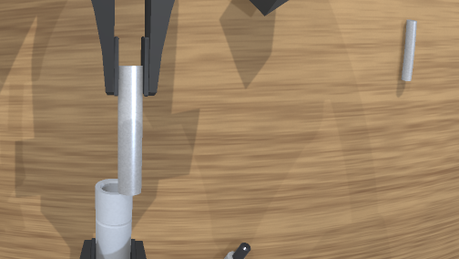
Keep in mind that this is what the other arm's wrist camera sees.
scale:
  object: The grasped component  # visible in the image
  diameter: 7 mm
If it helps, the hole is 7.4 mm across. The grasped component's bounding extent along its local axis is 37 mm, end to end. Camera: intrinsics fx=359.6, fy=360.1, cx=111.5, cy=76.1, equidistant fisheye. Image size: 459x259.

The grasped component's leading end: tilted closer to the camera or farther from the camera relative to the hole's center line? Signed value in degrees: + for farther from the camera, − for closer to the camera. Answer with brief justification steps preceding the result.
If it were straight, the grasped component would be seen about 64° from end-on
It's seen about 69° from end-on
Its back end leans 69 - 64 = 5° farther from the camera, so its leading end points closer to the camera
Answer: -5

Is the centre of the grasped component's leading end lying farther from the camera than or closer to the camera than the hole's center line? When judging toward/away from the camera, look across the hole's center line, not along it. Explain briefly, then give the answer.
Leading end at (129, 191), hole at (114, 186)
Gap along the axis ≈ 0.5 mm
Pushed straight in, it lands at (129, 192)
Its miss has a component of 6.3 px closer to the camera
Scale that way ≈ 1.44 px/mm
Offset = 6.3 / 1.44 = 4.4 mm
Answer: closer

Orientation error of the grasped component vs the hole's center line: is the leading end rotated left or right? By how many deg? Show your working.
Leading end at (129, 191)
30 mm back along its center line: (130, 90)
If it were straight, that would be at (132, 91)
The difference has a component of 1.4 px left
At about 3.6 px/mm, that's 1.4 / 3.6 = 0.4 mm
Its back end leans asin(0.4 / 30) = 1° that way, so its leading end points right
Answer: 1 deg right

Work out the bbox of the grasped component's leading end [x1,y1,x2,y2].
[117, 187, 141, 195]

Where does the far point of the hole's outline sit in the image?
(114, 181)

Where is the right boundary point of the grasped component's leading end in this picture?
(141, 191)

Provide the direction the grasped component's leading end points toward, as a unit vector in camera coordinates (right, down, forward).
[0.00, 1.00, 0.05]

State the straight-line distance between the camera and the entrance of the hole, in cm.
11.2 cm

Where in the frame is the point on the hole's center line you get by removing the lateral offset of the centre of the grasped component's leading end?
(114, 184)
